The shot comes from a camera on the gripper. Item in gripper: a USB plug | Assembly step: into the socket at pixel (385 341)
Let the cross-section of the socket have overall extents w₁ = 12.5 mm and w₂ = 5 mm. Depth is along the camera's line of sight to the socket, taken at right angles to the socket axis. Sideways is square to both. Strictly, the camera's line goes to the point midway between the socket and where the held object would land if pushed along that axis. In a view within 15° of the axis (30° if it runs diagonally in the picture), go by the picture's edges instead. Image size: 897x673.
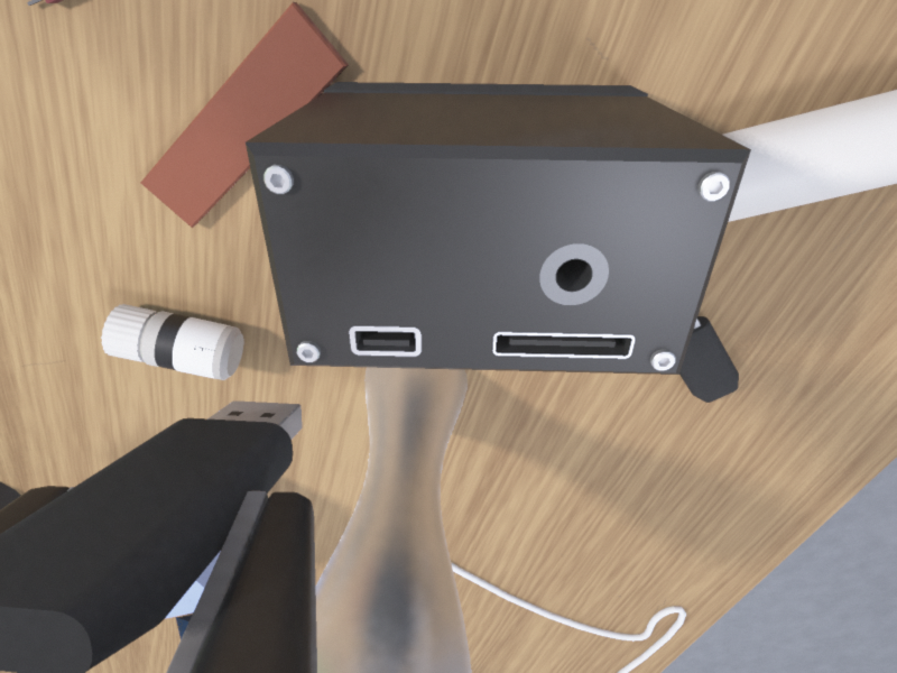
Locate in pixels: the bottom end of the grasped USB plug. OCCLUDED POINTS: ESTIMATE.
(267, 414)
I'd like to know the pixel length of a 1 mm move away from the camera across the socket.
4.0
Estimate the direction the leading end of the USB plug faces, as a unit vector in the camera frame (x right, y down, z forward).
[0.08, -0.22, 0.97]
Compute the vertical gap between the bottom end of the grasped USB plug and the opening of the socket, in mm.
22.7 mm
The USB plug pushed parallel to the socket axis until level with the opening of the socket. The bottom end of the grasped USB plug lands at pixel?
(303, 340)
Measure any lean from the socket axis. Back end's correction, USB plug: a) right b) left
a
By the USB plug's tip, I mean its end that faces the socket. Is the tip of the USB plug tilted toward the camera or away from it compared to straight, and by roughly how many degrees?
Away from the camera, 18°
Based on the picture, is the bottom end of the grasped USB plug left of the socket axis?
Yes
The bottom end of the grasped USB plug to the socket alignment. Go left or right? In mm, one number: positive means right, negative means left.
15.7
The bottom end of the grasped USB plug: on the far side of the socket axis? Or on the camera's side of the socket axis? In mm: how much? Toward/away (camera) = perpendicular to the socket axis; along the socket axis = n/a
Far side, 6.6 mm
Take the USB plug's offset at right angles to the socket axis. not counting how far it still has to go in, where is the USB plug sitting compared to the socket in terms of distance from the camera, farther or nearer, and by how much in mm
farther, 6.6 mm
